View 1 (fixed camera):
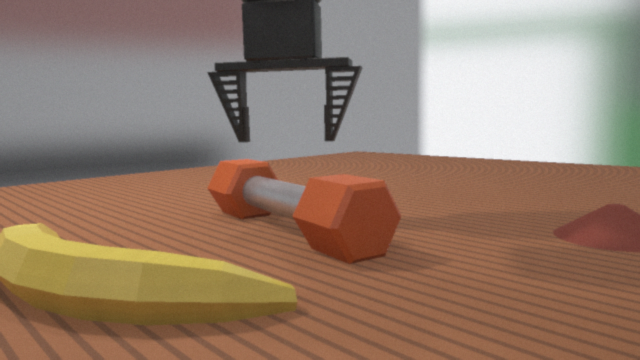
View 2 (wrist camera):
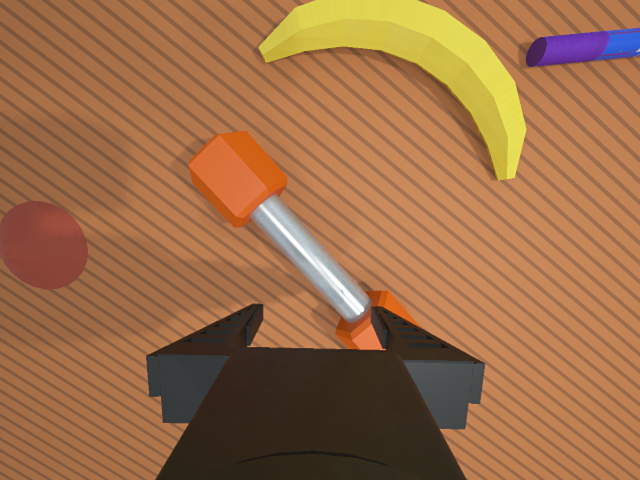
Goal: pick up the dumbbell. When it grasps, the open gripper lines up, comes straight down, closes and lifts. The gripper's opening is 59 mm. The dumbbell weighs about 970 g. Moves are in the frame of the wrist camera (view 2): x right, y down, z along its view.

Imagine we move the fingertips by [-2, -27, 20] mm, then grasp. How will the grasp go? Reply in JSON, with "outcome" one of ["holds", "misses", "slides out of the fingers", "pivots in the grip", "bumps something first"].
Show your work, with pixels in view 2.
Open fingertips: [268, 259] and [360, 261]
Their height above the table: 38 mm
Way in: clear.
Between the pads: nothing. They close 4 mm short of it.
Answer: {"outcome": "misses"}

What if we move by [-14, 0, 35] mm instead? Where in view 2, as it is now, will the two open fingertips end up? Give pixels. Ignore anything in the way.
[256, 296] and [340, 298]

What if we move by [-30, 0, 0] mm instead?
[208, 311] and [315, 313]
